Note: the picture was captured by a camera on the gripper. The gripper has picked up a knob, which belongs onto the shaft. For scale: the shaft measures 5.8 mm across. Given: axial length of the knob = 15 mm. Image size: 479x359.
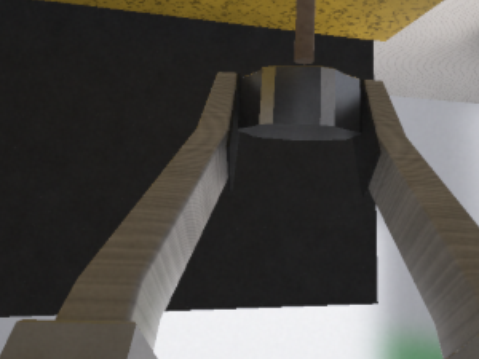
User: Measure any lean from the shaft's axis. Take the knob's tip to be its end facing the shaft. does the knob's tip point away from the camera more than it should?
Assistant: yes
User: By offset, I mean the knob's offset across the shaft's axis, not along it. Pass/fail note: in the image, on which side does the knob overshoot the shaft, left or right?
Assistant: Left
